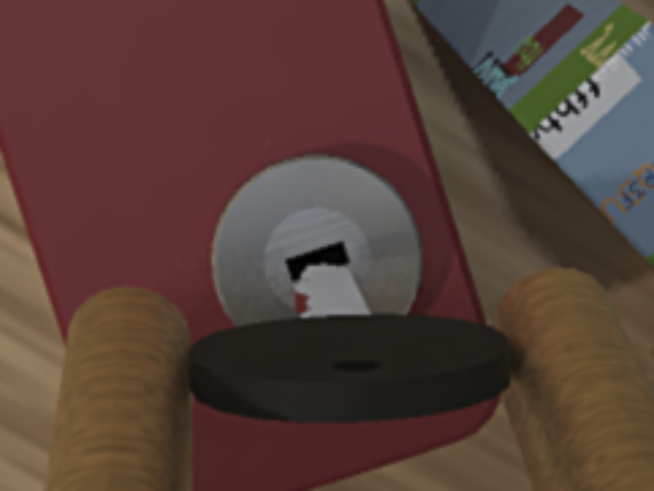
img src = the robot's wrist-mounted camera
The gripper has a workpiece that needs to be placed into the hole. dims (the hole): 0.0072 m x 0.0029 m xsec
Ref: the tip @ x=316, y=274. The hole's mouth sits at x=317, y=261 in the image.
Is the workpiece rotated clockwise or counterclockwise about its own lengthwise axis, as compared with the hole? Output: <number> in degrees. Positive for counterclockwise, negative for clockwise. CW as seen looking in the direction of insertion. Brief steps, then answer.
Across its tip, its midline runs from x=308, y=275 to x=325, y=274
Matched to the hole, that would run from x=308, y=277 to x=325, y=272
So it's rolled about 16° clockwise
Final answer: -16
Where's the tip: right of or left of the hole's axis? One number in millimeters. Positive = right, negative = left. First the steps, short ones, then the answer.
Tip at x=316, y=274, hole at x=317, y=261
Gap along the axis ≈ 8.5 mm
Pushed straight in, it lands at x=313, y=265
Its miss has a component of 3.9 px left
Scale that way ≈ 8.51 px/mm
Offset = 3.9 / 8.51 = 0.5 mm
Final answer: -0.5
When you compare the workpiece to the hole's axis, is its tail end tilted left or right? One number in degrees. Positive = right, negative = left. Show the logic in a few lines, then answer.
Tip at x=316, y=274
50 mm back along its center line: x=354, y=375
If it were straight, that would be at x=344, y=353
The difference has a component of 9.7 px right
At about 12.31 px/mm, that's 9.7 / 12.31 = 0.8 mm
Its tail end leans asin(0.8 / 50) = 1° that way, so its tip points left
Final answer: 1
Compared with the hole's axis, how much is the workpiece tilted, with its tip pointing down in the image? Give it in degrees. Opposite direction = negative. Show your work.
Tip at x=316, y=274
50 mm back along its center line: x=354, y=375
If it were straight, that would be at x=344, y=353
The difference has a component of 21.9 px down in the image
At about 12.04 px/mm, that's 21.9 / 12.04 = 1.8 mm
Its tail end leans asin(1.8 / 50) = 2° that way, so its tip points up in the image
Final answer: -2
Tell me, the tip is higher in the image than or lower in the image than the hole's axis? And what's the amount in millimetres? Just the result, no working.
lower, 0.5 mm
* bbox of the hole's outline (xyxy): [284, 240, 350, 282]
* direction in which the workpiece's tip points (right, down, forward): [-0.07, -0.02, 1.00]
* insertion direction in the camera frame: [-0.05, 0.02, 1.00]
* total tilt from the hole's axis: 2°
